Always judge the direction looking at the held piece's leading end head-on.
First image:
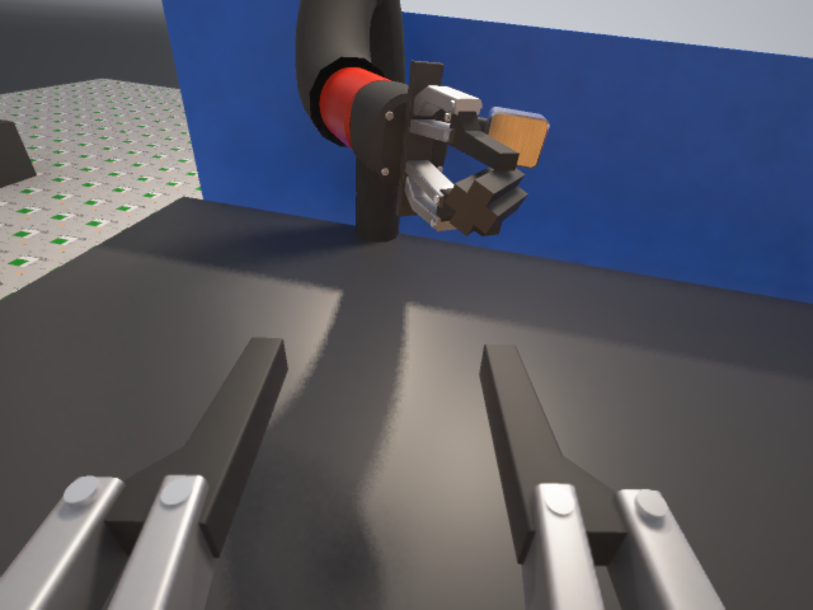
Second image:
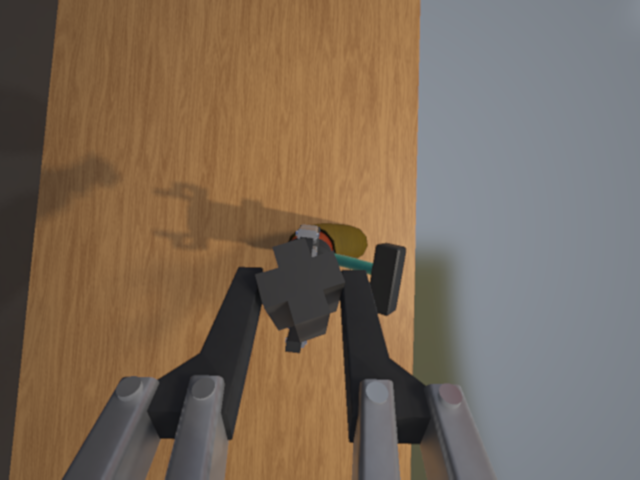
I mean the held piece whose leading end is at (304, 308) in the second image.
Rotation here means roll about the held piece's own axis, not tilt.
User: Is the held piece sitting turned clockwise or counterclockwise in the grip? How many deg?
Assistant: 20° clockwise
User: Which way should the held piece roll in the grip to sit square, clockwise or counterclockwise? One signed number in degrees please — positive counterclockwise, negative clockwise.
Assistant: 20
